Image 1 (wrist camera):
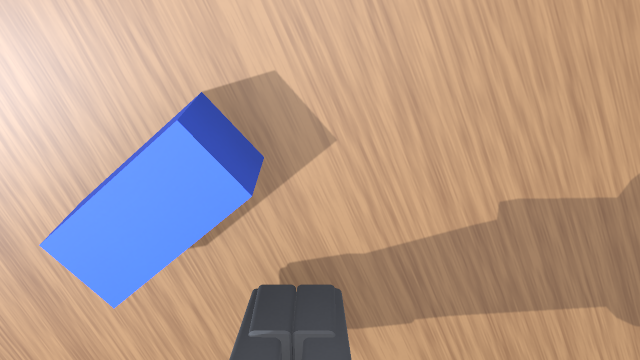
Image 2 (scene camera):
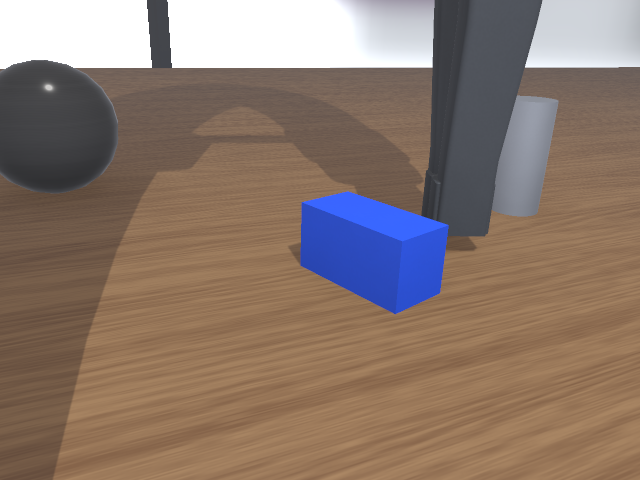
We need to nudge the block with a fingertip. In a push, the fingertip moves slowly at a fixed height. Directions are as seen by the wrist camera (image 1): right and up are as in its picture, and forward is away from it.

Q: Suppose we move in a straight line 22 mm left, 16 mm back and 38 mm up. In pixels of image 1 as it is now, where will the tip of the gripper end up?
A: [205, 179]

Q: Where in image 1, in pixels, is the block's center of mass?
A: [158, 198]

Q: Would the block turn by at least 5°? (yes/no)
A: yes
